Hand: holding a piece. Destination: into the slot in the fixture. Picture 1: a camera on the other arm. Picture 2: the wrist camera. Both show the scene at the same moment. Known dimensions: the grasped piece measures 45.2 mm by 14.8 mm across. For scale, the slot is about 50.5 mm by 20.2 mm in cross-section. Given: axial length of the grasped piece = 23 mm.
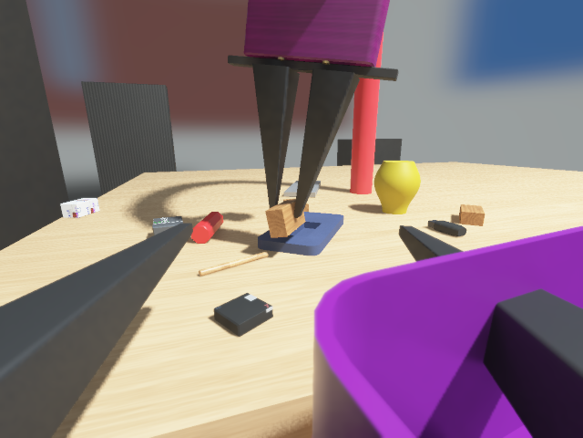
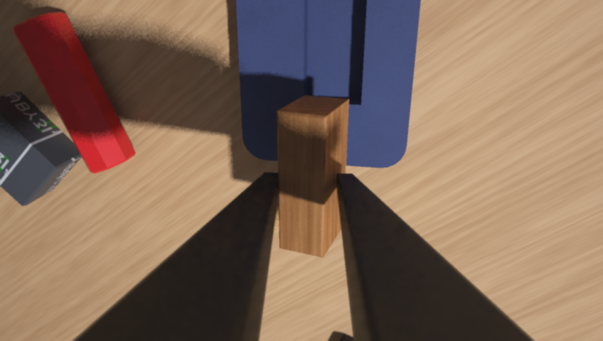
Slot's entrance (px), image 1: (305, 228)
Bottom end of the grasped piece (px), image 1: (289, 229)
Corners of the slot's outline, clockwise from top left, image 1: (287, 234), (304, 221), (321, 223), (307, 236)
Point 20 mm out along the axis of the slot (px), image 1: (305, 209)
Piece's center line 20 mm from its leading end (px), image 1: (285, 207)
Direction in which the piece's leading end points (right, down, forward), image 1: [0.19, 0.96, 0.20]
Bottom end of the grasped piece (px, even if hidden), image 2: (325, 162)
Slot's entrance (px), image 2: (334, 27)
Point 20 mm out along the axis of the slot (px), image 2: (326, 32)
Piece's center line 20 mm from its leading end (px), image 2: (304, 184)
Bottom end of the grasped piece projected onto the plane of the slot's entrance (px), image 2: (329, 151)
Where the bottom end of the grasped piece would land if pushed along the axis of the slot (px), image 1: (289, 241)

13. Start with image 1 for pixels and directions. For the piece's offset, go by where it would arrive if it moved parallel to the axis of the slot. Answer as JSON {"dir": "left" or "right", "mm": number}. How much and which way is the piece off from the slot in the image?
{"dir": "left", "mm": 15.0}

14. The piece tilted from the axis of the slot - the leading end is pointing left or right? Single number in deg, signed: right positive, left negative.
11

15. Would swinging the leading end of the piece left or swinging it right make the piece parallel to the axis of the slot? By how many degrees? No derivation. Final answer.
Left, 11 degrees

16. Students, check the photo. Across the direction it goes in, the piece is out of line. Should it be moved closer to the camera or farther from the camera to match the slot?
Farther

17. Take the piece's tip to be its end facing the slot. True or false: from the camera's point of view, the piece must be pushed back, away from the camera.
True

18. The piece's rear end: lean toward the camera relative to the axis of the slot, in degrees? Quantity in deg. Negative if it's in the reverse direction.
-3

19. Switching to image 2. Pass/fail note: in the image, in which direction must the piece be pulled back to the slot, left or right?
Right

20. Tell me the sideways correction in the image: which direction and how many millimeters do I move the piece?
Right, 0.6 mm
